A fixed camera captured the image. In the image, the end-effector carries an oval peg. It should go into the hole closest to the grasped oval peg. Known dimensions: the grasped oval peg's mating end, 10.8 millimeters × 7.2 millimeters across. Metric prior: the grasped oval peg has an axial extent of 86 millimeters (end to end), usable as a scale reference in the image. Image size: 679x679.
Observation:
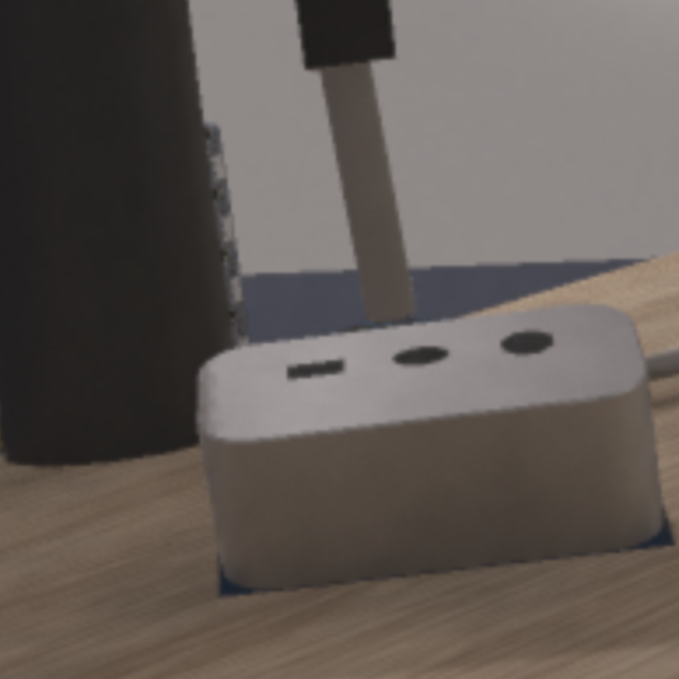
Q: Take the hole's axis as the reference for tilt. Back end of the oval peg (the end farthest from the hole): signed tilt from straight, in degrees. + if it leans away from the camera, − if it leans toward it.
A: 4°
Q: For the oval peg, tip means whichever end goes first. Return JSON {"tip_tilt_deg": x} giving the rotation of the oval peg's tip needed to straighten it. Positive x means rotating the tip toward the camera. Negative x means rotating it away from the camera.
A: {"tip_tilt_deg": -4}
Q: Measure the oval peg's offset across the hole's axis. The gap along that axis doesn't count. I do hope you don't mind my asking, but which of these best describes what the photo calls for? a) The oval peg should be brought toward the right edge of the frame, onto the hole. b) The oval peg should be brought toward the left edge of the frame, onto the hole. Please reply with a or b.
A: a
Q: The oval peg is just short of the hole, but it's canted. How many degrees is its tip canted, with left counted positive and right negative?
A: -2°
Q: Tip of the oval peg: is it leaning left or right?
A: Right.
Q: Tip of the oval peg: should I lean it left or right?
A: Left.
